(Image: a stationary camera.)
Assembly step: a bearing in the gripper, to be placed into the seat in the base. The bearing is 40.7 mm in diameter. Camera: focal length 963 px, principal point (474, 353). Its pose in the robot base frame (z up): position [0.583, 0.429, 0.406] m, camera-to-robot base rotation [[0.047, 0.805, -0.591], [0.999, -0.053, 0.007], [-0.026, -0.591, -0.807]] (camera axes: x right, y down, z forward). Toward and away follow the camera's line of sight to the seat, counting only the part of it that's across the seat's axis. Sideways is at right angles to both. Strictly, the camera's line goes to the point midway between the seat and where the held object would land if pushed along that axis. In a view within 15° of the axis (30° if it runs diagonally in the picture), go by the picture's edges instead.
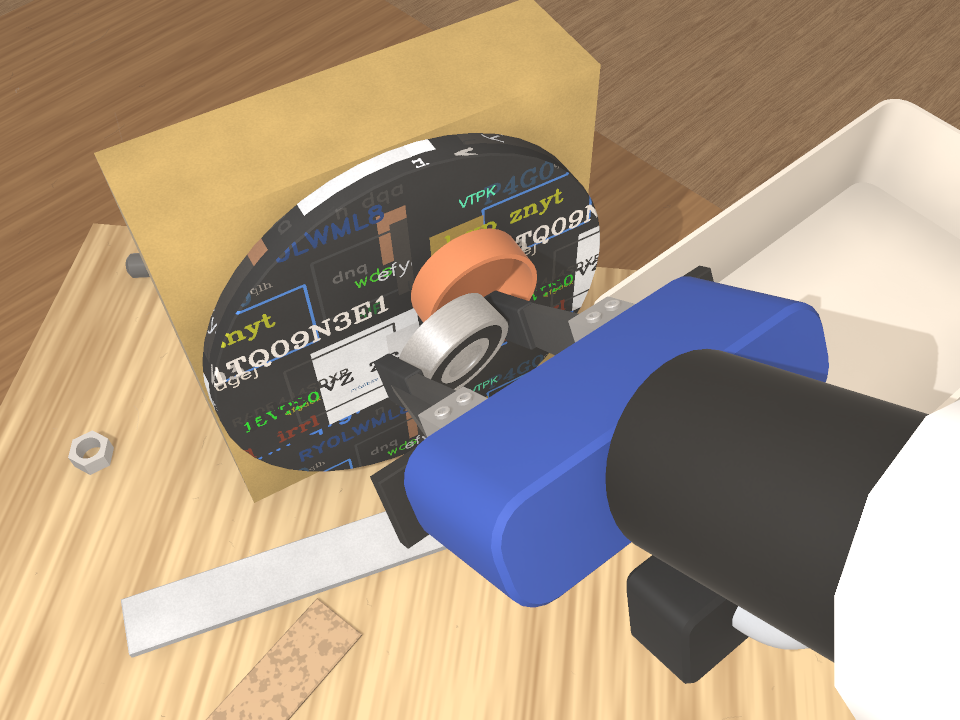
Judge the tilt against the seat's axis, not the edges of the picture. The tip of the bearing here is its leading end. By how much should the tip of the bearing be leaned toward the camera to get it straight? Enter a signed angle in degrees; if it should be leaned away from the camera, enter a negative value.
-13°
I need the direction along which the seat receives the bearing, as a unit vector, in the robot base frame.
[-0.89, -0.45, 0.00]
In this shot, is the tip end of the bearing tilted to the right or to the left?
It's tilted to the left.
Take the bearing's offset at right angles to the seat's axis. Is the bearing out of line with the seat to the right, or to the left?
left
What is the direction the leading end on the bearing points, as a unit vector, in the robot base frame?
[-0.77, -0.61, 0.16]
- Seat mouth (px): (484, 302)
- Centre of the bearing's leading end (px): (441, 335)
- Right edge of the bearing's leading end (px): (482, 296)
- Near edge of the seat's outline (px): (466, 274)
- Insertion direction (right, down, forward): [-0.49, -0.70, 0.53]
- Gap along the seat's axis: 5.3 mm
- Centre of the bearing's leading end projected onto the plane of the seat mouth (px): (434, 325)
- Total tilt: 15°
